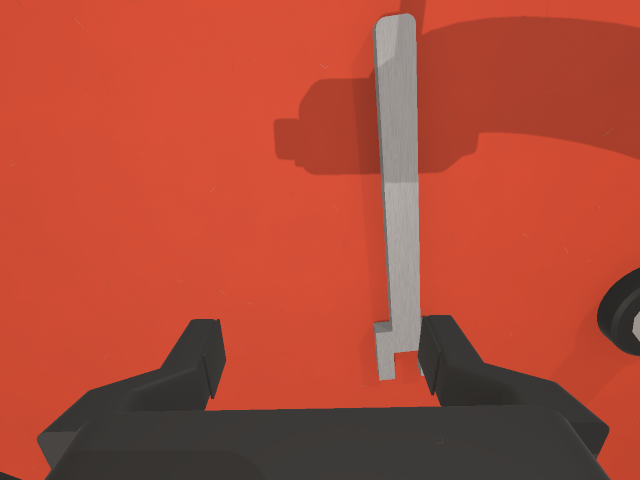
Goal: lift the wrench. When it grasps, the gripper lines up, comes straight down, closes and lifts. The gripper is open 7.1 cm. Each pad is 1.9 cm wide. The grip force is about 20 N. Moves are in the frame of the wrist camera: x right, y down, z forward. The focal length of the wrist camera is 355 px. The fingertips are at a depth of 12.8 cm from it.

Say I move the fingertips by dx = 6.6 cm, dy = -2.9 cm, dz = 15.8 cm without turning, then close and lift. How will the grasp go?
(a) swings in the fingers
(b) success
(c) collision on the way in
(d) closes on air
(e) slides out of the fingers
b
